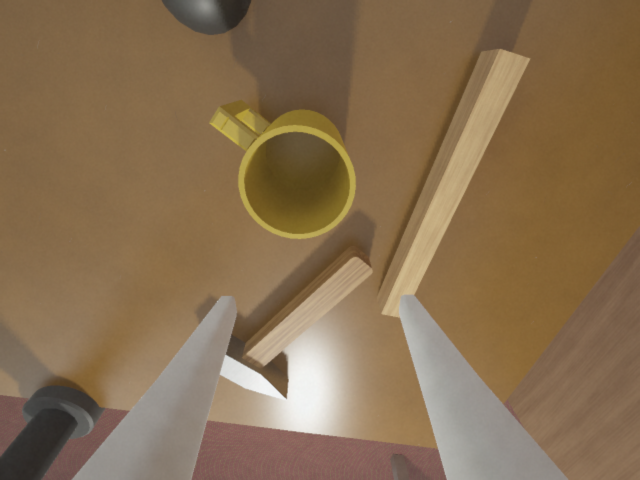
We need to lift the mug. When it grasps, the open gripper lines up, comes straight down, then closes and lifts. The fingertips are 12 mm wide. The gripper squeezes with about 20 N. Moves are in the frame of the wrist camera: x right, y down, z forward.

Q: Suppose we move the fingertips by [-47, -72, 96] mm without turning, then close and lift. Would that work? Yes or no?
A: Yes

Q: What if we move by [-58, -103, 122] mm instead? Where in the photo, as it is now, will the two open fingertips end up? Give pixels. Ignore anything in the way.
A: [205, 149] and [292, 149]

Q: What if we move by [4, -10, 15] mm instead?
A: [252, 278] and [400, 277]

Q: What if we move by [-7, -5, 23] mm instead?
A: [233, 284] and [374, 283]

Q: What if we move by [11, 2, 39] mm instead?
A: [275, 294] and [402, 293]
